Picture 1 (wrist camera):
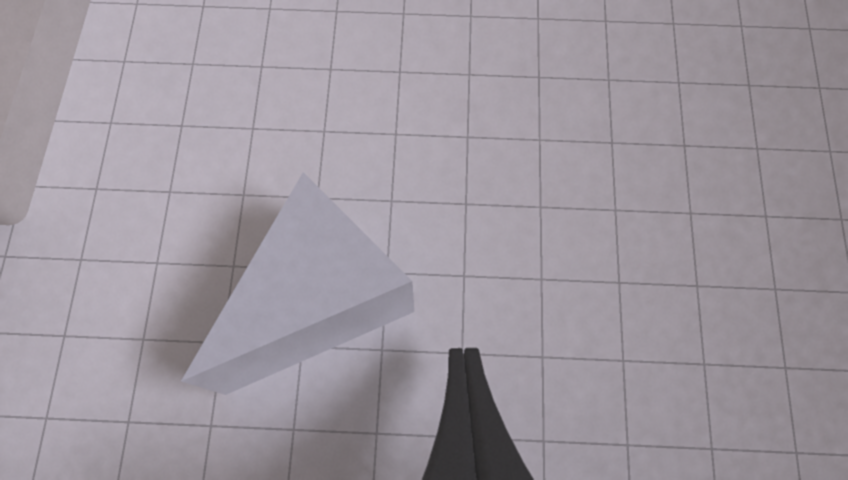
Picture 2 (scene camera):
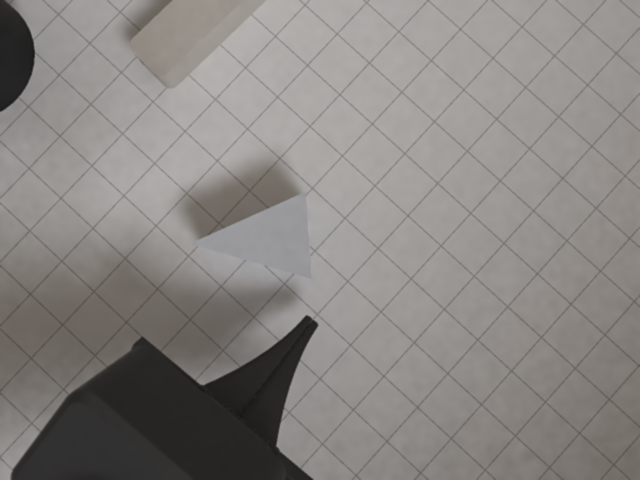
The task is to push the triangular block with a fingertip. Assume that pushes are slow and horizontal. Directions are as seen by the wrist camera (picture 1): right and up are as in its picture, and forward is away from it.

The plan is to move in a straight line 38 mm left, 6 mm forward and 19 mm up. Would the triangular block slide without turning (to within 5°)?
No.
